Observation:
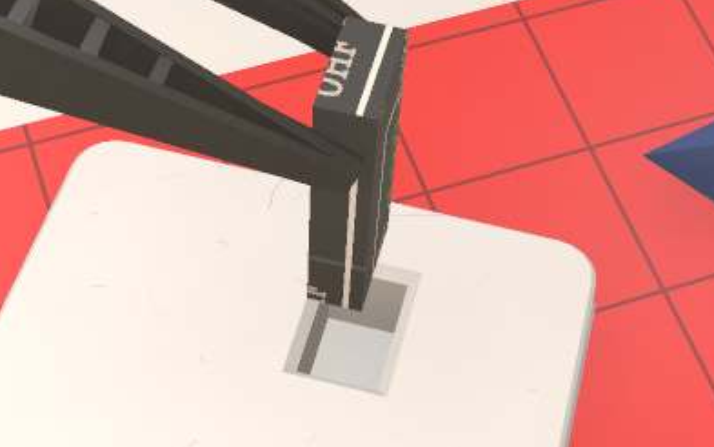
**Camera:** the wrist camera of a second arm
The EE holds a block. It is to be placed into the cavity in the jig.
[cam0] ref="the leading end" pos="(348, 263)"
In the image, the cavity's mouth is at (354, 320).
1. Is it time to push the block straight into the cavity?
Yes. It's lined up and straight, so push it straight in.
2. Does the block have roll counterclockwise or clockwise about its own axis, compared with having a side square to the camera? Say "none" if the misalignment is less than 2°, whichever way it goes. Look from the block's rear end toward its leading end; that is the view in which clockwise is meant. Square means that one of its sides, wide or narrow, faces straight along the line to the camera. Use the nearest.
Clockwise
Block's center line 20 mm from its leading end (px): (354, 178)
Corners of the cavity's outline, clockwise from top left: (331, 260), (409, 278), (378, 384), (296, 365)
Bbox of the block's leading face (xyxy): [307, 215, 387, 312]
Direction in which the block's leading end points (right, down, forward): [-0.07, 0.53, 0.85]
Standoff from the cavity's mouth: 15 mm
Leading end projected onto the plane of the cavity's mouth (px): (344, 318)
